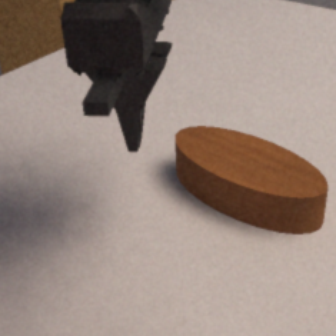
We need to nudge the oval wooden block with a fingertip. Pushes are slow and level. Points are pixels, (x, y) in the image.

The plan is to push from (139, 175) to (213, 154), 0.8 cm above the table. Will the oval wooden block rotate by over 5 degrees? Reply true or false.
true
